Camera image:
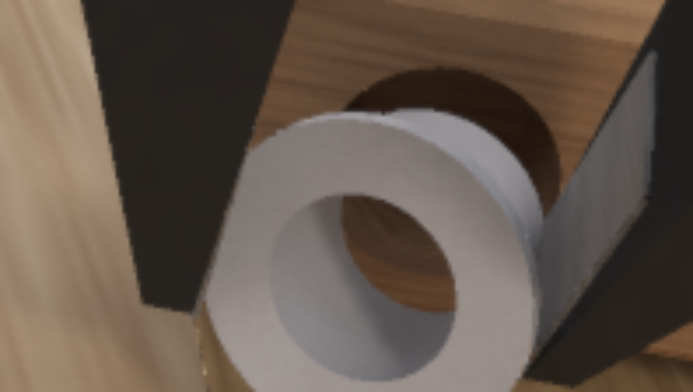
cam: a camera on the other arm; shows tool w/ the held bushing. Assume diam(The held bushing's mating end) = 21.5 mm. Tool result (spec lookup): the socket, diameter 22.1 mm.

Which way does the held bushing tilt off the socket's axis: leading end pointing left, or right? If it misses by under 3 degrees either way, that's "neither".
right

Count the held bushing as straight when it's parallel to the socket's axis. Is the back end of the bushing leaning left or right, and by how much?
Left, 17°

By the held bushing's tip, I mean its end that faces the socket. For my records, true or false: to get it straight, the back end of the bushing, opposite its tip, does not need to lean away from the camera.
False

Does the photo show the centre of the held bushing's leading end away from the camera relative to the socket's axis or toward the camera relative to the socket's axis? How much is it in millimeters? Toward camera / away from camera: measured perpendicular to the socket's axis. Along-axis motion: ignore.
away, 0.5 mm

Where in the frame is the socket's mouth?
[439, 175]

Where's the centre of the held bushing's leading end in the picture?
[427, 226]

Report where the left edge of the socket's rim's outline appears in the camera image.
[320, 163]

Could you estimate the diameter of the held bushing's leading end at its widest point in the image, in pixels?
242 px

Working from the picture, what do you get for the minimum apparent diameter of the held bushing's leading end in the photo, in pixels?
214 px

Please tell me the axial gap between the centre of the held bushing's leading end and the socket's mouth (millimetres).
8.6 mm

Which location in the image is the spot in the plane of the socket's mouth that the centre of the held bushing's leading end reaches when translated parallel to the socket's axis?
[431, 179]

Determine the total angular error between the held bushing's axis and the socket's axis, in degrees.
19 degrees
